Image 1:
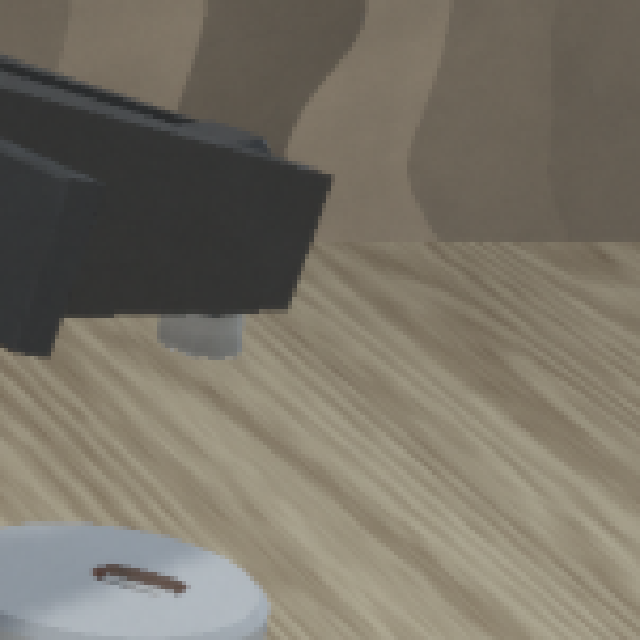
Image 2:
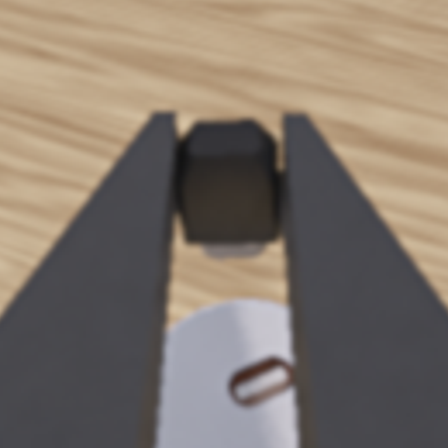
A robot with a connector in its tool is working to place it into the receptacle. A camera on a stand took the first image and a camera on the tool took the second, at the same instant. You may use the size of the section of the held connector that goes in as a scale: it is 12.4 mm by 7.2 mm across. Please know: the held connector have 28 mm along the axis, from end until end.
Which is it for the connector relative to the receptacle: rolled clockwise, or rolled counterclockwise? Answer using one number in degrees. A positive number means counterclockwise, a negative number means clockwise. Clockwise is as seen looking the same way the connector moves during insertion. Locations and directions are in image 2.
-25
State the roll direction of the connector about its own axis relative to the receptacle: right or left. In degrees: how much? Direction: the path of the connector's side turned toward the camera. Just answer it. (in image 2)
25° left
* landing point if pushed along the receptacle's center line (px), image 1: [169, 557]
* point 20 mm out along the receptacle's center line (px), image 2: [262, 318]
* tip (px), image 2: [233, 242]
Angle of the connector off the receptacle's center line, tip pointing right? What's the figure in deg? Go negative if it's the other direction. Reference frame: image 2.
+3
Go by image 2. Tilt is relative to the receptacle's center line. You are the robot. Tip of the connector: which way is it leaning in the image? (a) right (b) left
a
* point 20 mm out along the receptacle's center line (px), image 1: [159, 433]
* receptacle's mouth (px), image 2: [261, 380]
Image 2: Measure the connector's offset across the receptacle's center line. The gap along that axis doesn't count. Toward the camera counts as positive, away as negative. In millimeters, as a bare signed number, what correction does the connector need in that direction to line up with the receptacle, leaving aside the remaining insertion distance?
9.3
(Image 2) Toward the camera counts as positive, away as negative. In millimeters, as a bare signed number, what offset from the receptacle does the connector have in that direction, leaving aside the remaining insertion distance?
-9.3
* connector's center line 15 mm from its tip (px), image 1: [208, 233]
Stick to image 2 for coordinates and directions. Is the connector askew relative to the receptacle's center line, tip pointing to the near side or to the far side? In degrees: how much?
1° to the far side
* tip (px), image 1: [198, 348]
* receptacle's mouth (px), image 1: [139, 580]
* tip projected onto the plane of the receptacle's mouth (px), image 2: [234, 334]
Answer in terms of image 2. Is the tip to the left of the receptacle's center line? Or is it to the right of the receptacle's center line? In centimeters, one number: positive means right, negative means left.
-0.51
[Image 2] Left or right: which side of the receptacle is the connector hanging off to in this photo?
left
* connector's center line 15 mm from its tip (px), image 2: [229, 188]
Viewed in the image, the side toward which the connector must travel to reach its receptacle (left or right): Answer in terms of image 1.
Left
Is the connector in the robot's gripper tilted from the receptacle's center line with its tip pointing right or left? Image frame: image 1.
right
